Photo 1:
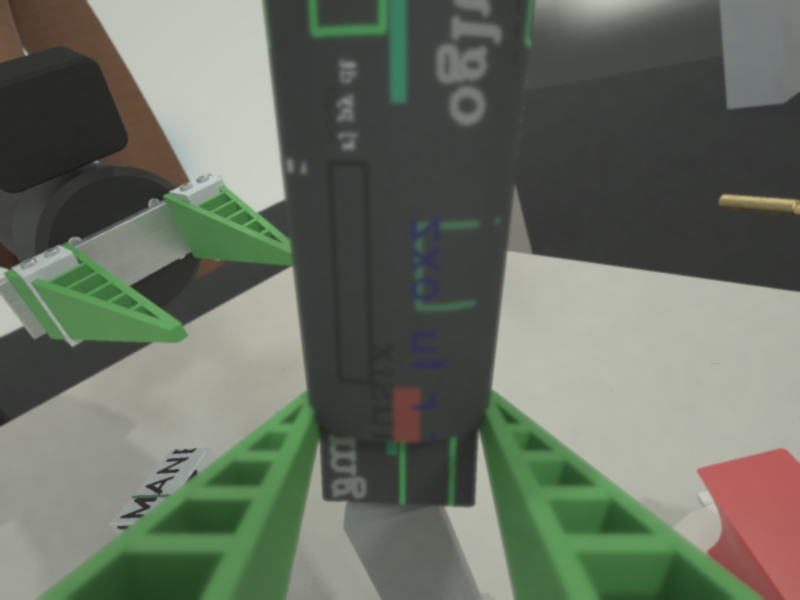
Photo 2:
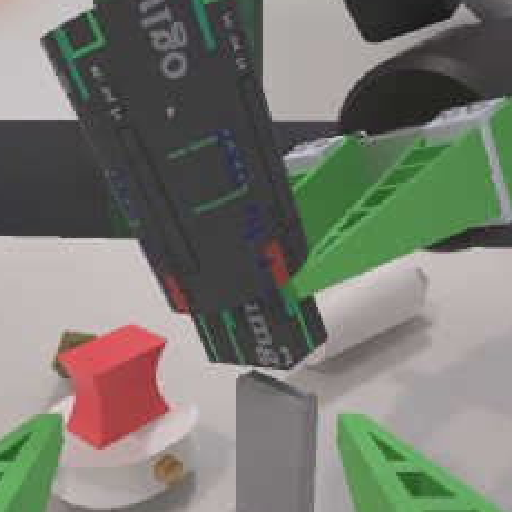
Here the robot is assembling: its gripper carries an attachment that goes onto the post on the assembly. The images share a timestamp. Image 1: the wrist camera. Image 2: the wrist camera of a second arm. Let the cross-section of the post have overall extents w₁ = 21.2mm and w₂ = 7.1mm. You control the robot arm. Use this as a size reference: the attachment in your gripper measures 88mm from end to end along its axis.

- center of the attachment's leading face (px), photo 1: (400, 480)
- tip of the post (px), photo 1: (387, 499)
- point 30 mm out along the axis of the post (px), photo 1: (336, 390)
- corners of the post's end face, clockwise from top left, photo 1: (345, 500), (429, 477), (431, 497), (343, 521)
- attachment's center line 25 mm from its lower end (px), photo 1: (400, 369)
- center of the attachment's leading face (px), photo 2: (267, 350)
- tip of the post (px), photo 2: (276, 383)
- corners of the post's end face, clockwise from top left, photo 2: (238, 374), (252, 366), (316, 392), (301, 402)
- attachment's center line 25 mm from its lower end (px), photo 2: (232, 261)
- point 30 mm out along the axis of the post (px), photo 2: (278, 272)
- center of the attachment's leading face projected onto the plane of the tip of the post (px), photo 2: (266, 372)
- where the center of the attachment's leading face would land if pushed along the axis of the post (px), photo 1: (410, 502)

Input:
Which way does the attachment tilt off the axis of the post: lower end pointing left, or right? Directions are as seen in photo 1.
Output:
left

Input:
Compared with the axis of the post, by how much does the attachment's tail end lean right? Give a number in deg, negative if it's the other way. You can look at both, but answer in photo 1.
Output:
20.5

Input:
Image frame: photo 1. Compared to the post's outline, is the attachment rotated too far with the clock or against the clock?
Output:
with

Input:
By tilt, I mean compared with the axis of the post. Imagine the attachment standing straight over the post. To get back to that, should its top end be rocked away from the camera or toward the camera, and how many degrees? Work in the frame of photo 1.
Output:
Toward the camera, 3.4 degrees.

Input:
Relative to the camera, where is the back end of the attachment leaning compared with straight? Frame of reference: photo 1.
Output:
Away from the camera

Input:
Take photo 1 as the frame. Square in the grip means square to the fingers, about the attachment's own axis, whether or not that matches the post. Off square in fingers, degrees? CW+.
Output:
+3.8°

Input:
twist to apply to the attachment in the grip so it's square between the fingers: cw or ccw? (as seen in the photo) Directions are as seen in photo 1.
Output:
ccw

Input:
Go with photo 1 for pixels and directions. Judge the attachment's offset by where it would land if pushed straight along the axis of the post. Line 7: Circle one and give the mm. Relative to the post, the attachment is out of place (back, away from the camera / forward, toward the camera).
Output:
Forward, toward the camera, 4 mm

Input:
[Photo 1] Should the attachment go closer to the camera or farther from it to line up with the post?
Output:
Farther
